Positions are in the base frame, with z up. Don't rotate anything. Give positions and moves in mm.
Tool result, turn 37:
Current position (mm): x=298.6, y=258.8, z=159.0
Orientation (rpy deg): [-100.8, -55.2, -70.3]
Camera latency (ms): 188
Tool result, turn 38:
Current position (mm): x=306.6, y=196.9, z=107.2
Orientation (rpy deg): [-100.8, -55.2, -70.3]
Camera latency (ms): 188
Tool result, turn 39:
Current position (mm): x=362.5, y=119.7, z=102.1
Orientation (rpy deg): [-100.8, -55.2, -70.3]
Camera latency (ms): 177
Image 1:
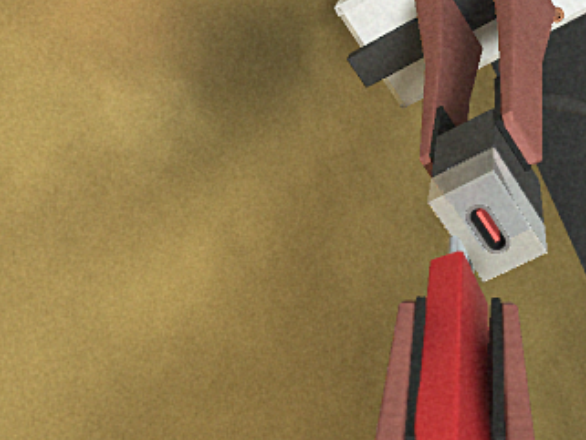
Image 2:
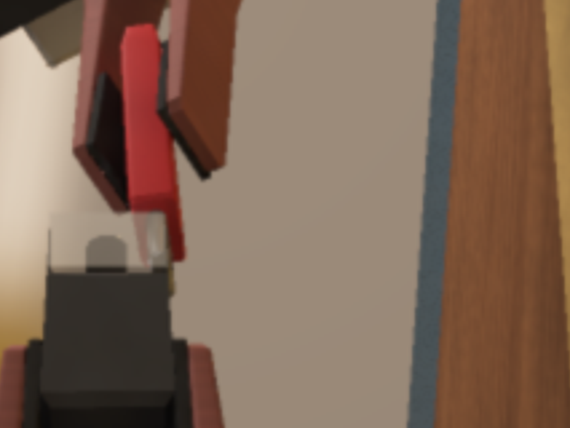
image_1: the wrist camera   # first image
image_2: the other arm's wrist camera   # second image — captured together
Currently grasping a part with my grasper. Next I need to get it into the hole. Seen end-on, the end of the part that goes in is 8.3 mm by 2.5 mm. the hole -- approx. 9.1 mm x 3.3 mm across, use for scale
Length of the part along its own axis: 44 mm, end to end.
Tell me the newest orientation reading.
[-100.8, -55.2, -70.3]
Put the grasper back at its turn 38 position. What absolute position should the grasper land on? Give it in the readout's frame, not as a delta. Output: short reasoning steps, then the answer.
Now at x=362.5, y=119.7, z=102.1
Move by x=-55.9, y=77.2, z=5.1
x: 362.5 - 55.9 = 306.6
y: 119.7 + 77.2 = 196.9
z: 102.1 + 5.1 = 107.2
Final answer: x=306.6, y=196.9, z=107.2
